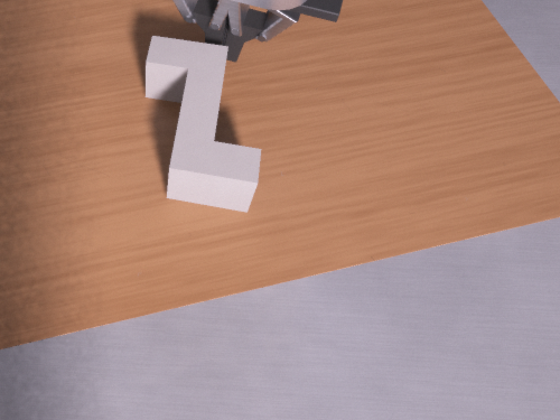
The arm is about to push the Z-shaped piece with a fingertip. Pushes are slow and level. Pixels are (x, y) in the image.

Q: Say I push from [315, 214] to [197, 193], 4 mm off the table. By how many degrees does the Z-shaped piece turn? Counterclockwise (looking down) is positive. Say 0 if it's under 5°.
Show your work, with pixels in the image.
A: In the image, it goes mostly left.
The center of mass is at [198, 120]. Projected to the push's height, it's at [196, 132].
The push's line passes below the center of mass.
Pushing left, below the center of mass, turns it clockwise.
Answer: -43
